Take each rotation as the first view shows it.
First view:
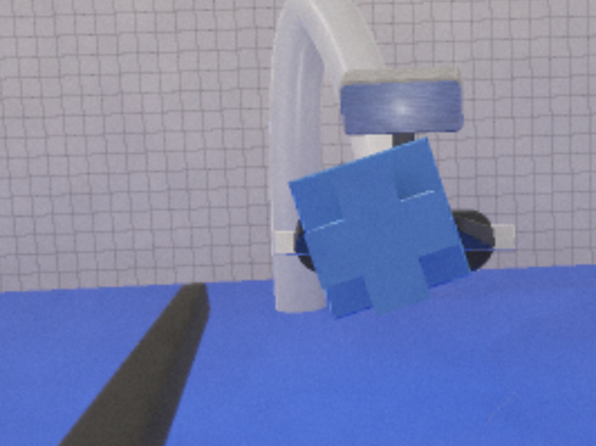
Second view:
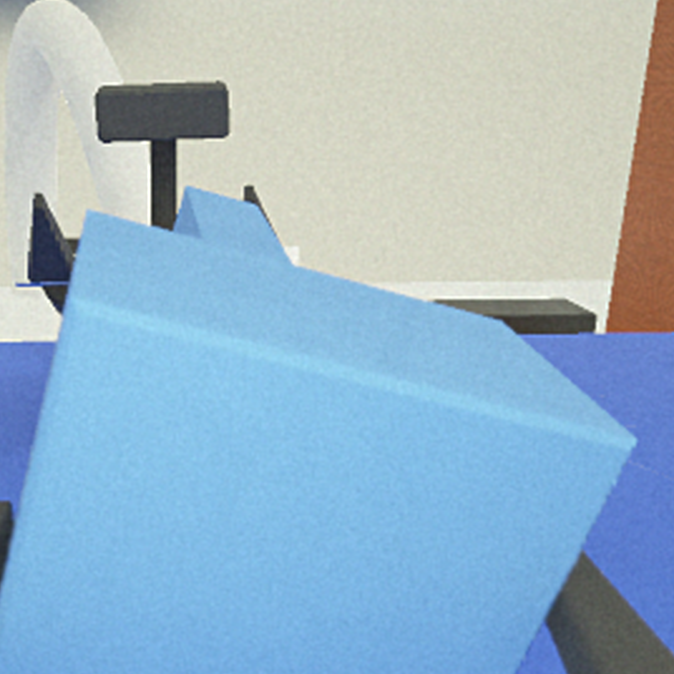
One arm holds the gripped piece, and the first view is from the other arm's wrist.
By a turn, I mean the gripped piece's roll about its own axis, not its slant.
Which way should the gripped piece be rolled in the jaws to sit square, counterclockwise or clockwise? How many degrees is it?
17 degrees clockwise
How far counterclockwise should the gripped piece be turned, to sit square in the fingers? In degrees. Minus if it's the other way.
-17
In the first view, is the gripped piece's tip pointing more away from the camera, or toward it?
toward
